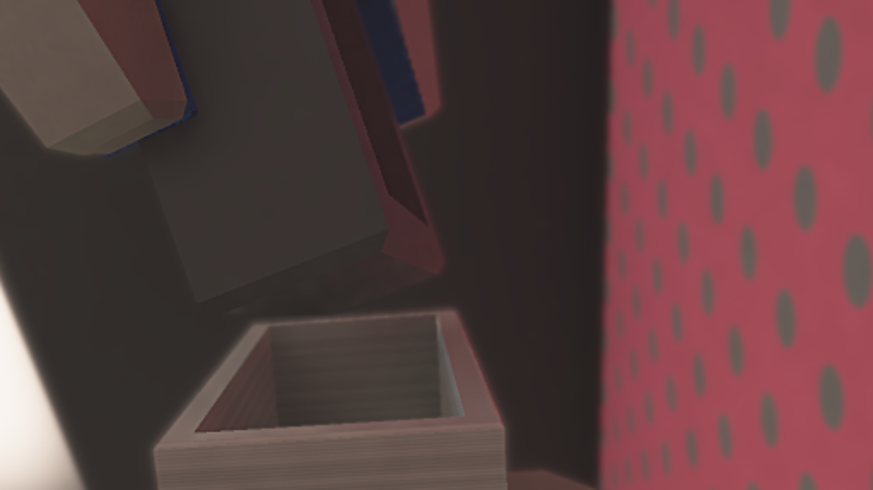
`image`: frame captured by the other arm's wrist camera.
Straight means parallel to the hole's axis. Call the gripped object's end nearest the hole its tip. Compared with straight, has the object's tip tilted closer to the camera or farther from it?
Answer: Closer to the camera.
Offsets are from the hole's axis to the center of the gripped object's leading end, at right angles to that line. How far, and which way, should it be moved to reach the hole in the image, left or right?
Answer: 1.4 mm left
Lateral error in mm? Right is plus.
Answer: 1.4 mm
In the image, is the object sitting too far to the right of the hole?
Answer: Yes
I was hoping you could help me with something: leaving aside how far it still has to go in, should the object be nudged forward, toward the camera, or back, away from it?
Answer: back
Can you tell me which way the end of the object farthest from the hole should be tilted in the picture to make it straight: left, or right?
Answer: Right
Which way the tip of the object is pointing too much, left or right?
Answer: It points too much to the right.
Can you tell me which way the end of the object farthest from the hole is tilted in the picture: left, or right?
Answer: Left
